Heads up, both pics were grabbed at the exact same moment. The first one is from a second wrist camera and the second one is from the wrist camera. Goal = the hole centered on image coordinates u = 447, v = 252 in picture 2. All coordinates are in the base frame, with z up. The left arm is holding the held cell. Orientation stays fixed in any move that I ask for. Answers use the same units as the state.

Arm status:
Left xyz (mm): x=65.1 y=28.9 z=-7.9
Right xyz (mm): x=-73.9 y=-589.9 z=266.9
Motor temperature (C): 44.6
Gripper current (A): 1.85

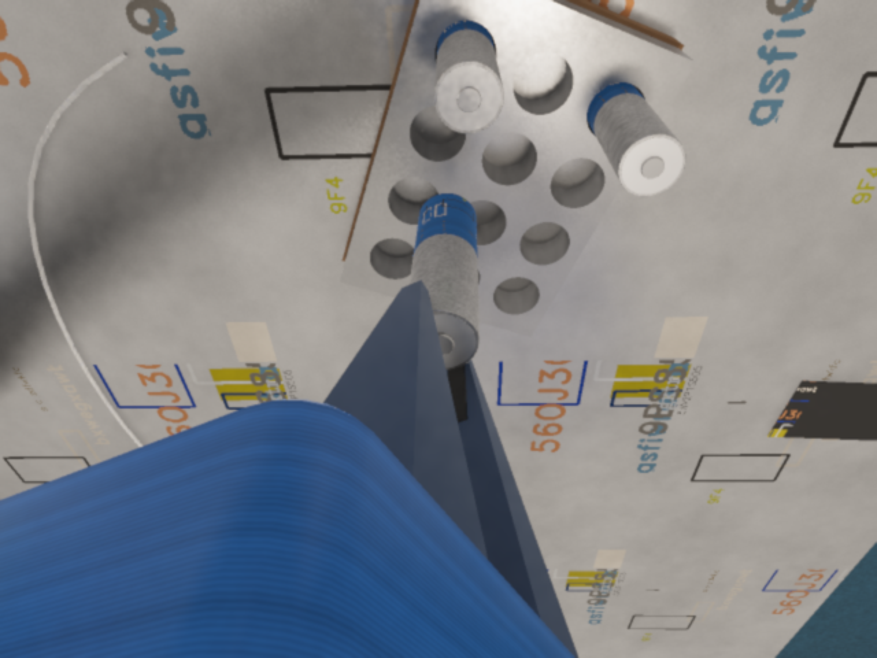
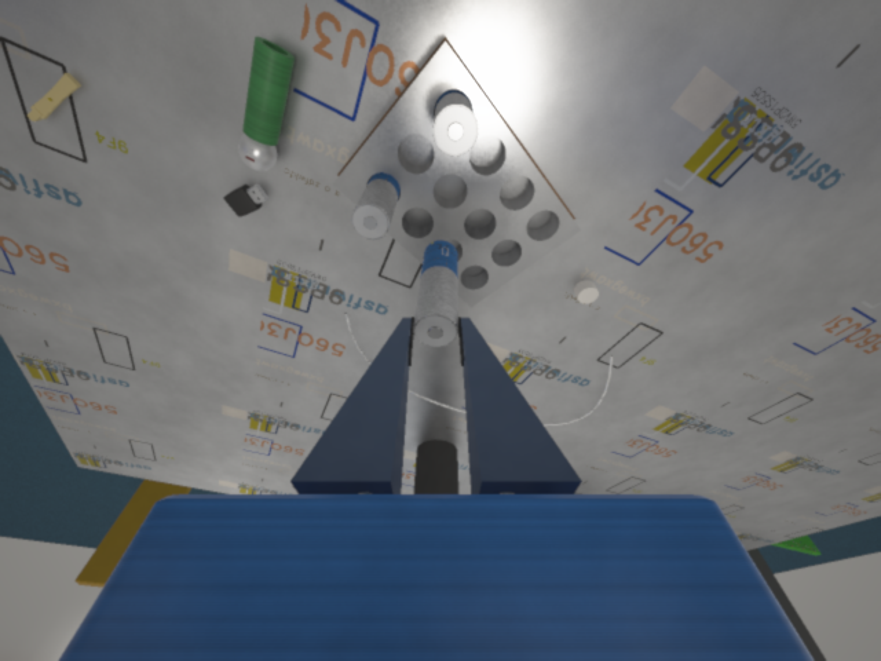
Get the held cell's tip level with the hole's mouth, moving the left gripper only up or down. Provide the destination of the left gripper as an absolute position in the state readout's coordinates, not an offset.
x=65.1 y=28.9 z=-47.2
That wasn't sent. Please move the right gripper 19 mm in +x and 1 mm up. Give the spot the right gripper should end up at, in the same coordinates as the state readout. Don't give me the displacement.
x=-54.9 y=-589.9 z=267.9
